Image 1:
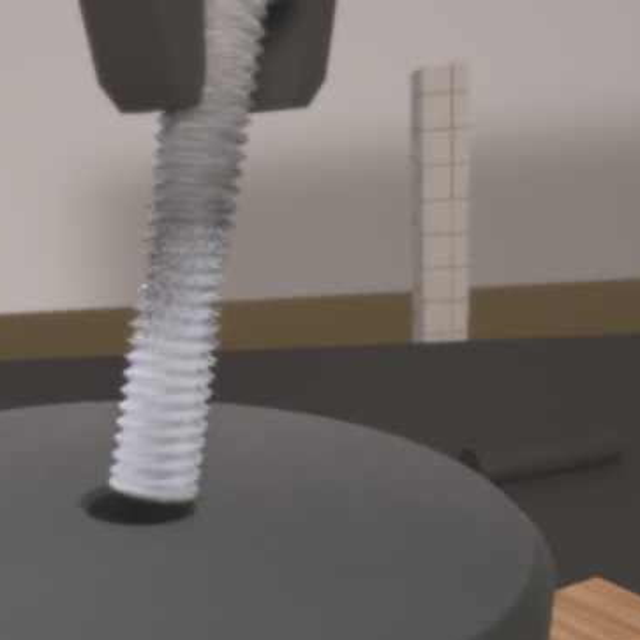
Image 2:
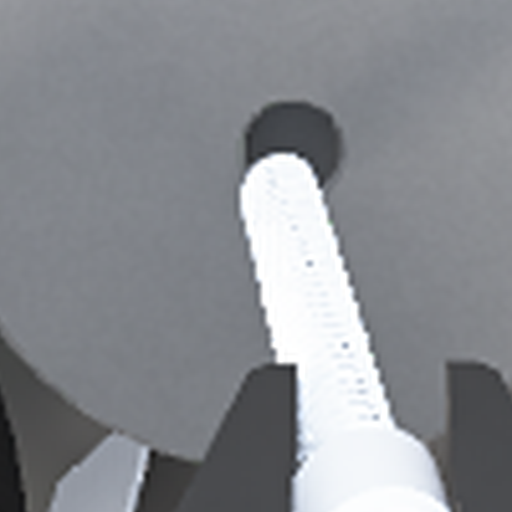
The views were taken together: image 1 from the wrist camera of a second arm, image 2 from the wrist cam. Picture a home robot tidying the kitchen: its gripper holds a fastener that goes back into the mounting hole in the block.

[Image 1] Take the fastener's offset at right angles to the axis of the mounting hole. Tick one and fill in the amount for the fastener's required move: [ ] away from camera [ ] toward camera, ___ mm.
Away from camera, 2.1 mm
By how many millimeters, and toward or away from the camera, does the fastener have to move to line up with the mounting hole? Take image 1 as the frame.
2.1 mm away from the camera.
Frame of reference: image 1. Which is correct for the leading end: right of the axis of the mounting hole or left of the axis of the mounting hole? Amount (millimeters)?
0.8 mm right
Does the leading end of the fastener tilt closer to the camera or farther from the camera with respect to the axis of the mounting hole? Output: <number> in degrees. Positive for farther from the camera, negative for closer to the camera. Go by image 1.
-8
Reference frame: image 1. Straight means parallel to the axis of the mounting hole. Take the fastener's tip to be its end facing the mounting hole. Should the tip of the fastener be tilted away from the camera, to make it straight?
Yes
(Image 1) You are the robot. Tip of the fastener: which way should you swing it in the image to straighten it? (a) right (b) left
a
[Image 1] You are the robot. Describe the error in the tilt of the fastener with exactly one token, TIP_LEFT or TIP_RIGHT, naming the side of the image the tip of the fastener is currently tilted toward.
TIP_LEFT
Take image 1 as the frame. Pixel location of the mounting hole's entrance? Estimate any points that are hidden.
(141, 501)
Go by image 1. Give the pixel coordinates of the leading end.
(152, 491)
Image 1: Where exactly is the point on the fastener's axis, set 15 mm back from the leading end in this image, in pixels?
(184, 261)
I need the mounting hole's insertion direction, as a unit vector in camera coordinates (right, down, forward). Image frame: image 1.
[0.02, 0.96, 0.28]
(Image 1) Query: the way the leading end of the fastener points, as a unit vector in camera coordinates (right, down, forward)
[-0.13, 0.98, 0.14]
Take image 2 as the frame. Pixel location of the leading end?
(278, 190)
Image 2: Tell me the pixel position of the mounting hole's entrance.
(292, 152)
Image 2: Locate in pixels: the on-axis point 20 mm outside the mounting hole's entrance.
(278, 321)
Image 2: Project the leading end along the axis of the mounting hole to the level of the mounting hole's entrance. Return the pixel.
(279, 178)
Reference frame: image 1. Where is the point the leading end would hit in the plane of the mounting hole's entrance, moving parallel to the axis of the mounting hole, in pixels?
(152, 513)
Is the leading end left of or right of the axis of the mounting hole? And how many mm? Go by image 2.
0.8 mm left
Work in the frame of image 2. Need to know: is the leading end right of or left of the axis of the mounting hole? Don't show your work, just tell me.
left
